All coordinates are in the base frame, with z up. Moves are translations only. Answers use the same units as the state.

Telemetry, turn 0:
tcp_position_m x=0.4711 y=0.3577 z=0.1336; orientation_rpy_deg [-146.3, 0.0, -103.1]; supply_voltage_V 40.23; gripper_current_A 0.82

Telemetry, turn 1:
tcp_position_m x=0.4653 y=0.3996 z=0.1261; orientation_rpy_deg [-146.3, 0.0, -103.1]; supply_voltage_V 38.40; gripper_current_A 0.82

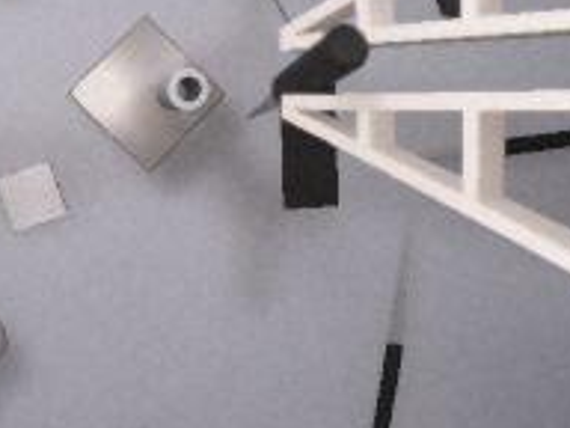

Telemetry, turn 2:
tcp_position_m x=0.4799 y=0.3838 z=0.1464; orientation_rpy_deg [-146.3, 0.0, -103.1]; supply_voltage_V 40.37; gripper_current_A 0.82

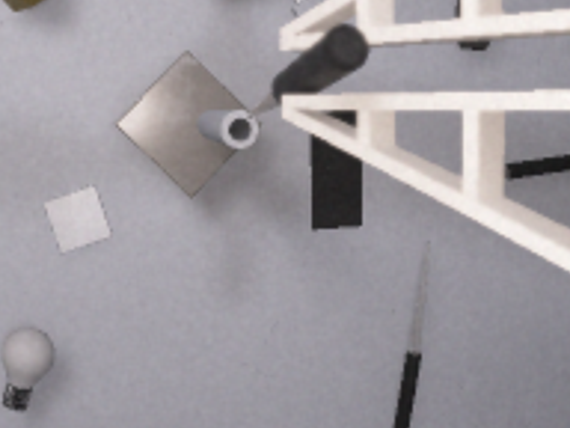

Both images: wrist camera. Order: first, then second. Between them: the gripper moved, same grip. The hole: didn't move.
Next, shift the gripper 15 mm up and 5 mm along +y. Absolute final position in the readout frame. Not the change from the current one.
x=0.4799 y=0.3888 z=0.1614
